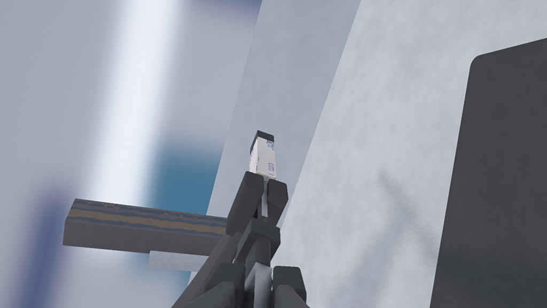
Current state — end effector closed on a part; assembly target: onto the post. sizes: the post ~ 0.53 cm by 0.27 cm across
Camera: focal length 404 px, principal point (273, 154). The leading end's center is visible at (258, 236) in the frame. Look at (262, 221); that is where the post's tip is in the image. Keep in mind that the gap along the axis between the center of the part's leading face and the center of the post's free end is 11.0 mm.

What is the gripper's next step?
Swing the part's back end 2° to the far side, pivoting on its leading end. Turn it 4° counterclockwise, as seen from its back end. Move the part 1.6 mm right. Then guide it straight on.
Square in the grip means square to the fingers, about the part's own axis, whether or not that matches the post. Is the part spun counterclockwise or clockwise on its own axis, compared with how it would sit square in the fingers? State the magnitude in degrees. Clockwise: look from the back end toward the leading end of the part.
Clockwise, 22°
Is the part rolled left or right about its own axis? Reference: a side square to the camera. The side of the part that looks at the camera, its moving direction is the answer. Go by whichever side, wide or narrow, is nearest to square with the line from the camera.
Right
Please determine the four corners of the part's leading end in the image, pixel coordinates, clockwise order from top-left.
(252, 216), (280, 227), (265, 256), (237, 245)
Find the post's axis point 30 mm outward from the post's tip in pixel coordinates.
(262, 268)
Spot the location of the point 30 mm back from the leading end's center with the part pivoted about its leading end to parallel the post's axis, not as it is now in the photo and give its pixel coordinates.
(258, 290)
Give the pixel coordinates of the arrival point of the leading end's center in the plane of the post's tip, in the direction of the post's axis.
(258, 221)
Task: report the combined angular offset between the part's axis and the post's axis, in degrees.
3°
